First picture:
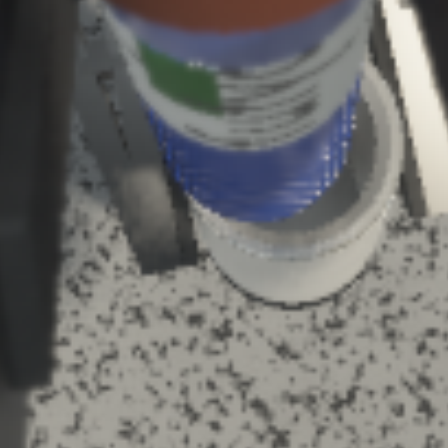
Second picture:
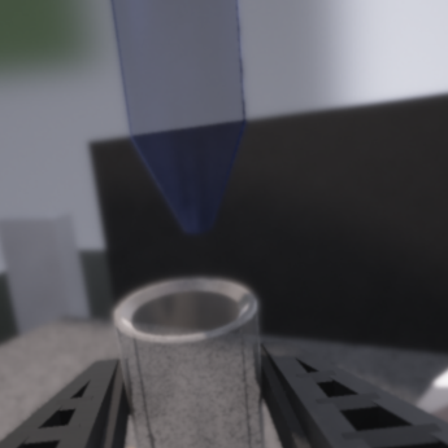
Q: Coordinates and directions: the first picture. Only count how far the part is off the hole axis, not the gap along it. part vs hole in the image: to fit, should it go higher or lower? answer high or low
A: high
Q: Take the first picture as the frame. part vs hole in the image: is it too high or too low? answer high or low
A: low
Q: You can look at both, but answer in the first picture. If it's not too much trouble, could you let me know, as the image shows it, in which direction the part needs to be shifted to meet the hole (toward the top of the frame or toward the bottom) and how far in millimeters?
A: Toward the top of the frame, 3 mm
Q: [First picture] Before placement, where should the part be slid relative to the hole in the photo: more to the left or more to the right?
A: It should be slid more to the right.
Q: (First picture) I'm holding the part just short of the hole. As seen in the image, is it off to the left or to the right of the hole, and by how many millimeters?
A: To the left, 3 mm
